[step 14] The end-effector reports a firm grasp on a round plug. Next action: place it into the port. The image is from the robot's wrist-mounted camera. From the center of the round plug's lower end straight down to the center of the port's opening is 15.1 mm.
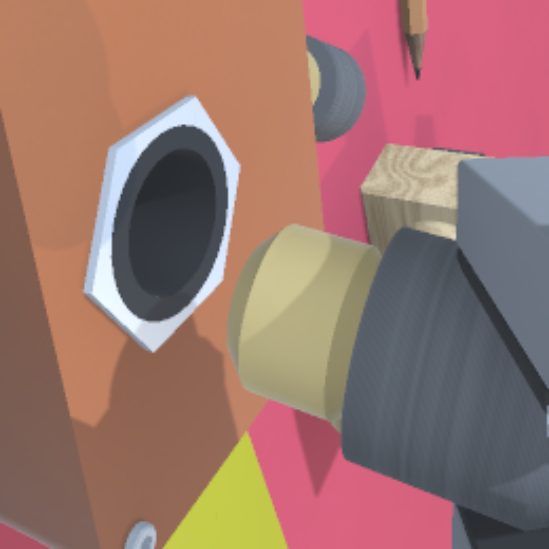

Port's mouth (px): [175, 222]
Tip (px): [252, 298]
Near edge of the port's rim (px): [132, 209]
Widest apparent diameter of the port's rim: 151 px
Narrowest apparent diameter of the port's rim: 83 px
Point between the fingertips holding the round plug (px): [545, 372]
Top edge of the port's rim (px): [193, 150]
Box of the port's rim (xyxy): [128, 148, 215, 297]
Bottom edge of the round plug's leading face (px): [236, 356]
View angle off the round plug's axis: 71°
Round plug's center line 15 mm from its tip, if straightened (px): [386, 333]
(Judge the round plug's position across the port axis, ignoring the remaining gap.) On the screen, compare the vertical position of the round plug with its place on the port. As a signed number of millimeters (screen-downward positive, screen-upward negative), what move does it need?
-6.2 mm
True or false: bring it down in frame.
False
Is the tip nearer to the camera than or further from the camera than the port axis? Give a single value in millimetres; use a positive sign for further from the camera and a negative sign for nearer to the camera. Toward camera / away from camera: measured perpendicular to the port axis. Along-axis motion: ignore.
-4.7
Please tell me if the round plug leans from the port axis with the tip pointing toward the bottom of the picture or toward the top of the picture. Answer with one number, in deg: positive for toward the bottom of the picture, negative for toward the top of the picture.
-3
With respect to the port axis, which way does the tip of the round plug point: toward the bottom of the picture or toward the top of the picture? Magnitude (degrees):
3° up
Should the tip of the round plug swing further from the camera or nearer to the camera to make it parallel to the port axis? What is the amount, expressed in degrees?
8° further
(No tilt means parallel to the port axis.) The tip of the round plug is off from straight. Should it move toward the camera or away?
away
